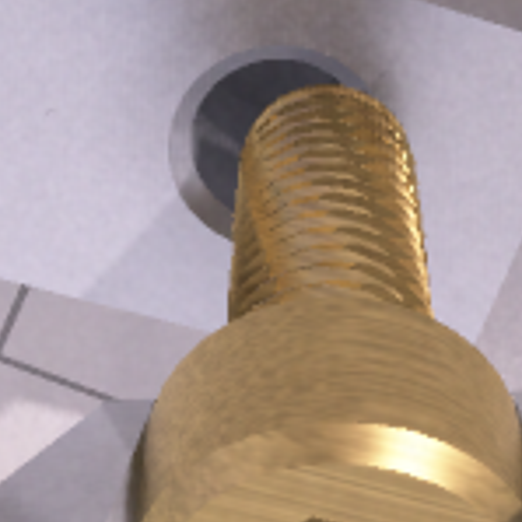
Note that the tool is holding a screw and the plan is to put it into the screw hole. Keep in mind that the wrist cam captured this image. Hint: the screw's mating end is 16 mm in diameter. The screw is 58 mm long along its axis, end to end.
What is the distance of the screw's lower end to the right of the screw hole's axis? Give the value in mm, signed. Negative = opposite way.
4.3
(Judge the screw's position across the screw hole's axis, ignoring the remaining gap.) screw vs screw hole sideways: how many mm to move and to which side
4.3 mm, left
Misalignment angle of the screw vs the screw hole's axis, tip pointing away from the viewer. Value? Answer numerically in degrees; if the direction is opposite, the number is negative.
-1
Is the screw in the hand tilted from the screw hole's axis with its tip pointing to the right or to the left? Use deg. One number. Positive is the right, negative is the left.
2
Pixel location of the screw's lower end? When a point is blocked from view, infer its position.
(326, 162)
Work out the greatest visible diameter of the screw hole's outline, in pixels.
178
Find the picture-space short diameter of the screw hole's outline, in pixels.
164
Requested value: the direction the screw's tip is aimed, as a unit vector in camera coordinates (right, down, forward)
[0.00, -0.59, 0.81]
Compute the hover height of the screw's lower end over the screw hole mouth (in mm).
2.4
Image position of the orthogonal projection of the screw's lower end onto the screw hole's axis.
(279, 163)
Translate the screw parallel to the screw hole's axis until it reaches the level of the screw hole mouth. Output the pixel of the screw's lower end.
(325, 151)
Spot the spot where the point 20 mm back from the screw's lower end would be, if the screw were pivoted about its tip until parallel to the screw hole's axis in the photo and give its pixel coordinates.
(338, 269)
